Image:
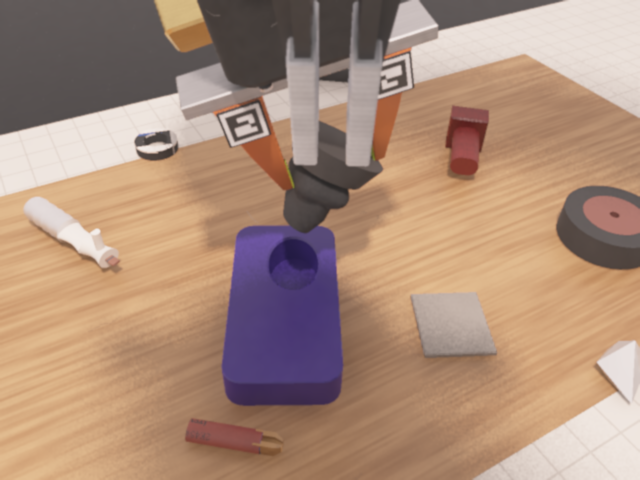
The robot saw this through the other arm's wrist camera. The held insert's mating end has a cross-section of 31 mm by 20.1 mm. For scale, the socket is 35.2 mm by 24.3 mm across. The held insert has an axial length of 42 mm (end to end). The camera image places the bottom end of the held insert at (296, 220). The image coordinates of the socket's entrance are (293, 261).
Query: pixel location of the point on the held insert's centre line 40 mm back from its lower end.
(336, 147)
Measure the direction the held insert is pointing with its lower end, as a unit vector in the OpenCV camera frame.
[-0.45, 0.80, 0.40]
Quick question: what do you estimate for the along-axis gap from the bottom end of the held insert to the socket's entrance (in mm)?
21.4 mm
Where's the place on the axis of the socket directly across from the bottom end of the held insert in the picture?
(293, 229)
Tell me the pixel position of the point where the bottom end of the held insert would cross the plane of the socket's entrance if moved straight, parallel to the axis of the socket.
(296, 253)
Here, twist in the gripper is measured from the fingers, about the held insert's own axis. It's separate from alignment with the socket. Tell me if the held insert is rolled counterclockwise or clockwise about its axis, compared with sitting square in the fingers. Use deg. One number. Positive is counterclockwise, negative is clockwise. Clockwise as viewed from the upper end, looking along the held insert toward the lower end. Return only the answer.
3
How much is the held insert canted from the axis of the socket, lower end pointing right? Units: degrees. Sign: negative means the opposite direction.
-26
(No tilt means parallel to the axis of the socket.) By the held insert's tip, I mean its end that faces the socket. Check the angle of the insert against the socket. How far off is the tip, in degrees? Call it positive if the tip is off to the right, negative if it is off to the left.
-26°
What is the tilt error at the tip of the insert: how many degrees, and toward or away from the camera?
15° toward the camera
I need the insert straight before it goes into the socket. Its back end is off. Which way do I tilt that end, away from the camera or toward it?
Toward the camera.
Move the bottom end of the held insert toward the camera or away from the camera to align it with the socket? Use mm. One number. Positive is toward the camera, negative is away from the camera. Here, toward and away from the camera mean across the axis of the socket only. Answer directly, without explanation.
5.9
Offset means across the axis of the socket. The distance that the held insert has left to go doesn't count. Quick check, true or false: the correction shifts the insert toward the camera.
True
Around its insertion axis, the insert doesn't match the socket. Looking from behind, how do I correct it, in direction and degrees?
Clockwise by 8°
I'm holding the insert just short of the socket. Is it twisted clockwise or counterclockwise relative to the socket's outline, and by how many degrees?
Counterclockwise, 8 degrees.
